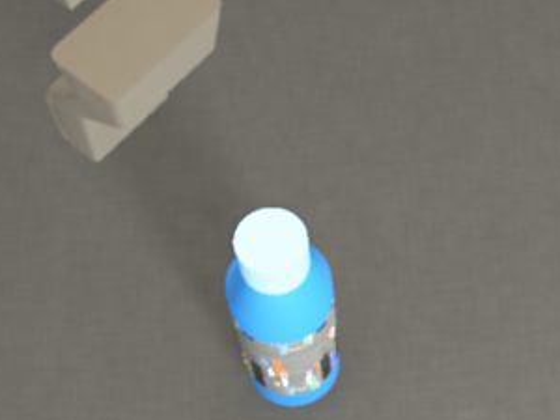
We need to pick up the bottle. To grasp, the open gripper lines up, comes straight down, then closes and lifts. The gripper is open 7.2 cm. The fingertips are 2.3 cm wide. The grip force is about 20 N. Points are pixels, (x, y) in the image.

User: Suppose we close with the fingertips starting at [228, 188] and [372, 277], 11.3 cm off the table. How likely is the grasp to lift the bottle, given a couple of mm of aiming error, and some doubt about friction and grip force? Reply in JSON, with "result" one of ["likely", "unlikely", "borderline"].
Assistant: {"result": "borderline"}
